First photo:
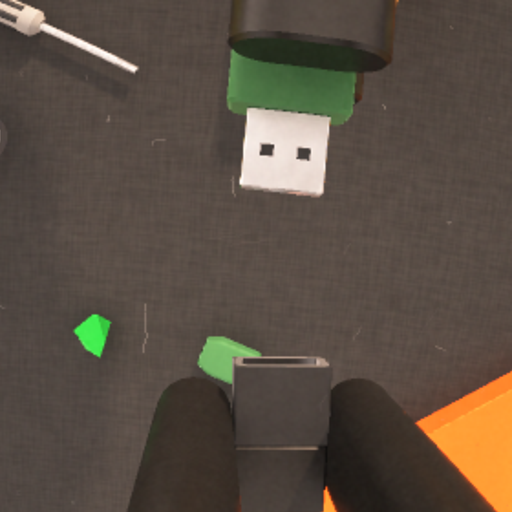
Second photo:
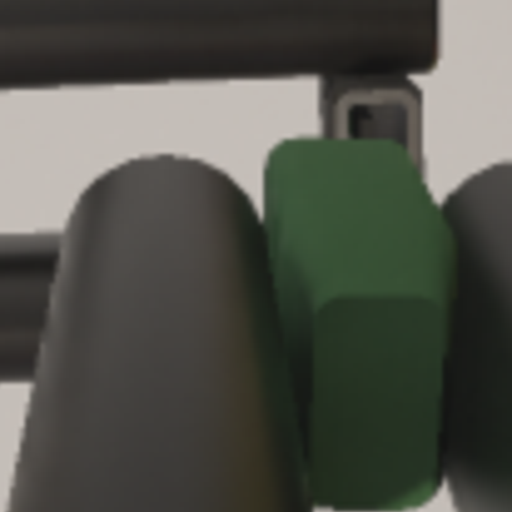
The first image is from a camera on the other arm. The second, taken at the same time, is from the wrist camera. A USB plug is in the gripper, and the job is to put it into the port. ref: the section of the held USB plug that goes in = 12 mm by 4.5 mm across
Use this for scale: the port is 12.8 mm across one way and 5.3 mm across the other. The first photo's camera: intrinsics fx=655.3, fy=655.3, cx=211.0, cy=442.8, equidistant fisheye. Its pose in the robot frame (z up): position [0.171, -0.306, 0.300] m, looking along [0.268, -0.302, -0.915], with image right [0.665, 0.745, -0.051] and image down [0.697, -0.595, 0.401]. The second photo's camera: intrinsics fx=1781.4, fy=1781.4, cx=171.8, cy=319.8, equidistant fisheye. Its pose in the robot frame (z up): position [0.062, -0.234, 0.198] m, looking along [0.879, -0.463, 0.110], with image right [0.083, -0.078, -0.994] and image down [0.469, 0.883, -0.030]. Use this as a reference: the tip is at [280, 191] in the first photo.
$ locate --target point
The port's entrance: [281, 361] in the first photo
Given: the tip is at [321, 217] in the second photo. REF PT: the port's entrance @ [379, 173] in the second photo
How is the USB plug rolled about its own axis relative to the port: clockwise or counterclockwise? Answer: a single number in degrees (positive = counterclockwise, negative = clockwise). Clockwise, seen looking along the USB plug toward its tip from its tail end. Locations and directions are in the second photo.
-3

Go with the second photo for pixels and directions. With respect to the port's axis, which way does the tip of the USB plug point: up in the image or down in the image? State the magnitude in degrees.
5° up

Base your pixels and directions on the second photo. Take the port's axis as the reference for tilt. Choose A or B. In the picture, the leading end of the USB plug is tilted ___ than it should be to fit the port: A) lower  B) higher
B

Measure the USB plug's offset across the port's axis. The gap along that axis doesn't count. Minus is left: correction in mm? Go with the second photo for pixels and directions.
7 mm

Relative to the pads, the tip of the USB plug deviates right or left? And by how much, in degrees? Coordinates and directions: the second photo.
0°

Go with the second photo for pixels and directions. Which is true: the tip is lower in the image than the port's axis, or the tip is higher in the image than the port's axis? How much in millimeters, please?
1 mm higher

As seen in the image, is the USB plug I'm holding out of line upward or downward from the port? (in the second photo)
upward

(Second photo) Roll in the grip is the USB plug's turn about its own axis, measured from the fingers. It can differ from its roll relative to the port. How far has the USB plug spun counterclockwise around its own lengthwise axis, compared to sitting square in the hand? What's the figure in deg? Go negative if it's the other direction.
0
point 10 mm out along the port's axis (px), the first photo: [282, 300]
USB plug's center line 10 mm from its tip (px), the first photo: [287, 126]
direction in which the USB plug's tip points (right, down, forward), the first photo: [-0.09, 0.95, 0.30]
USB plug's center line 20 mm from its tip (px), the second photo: [346, 300]
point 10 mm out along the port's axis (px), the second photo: [389, 191]
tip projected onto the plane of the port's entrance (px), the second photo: [305, 163]
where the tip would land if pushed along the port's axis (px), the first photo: [277, 370]

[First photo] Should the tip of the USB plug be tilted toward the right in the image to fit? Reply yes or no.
yes

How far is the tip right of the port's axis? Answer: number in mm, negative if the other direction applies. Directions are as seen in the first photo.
-1
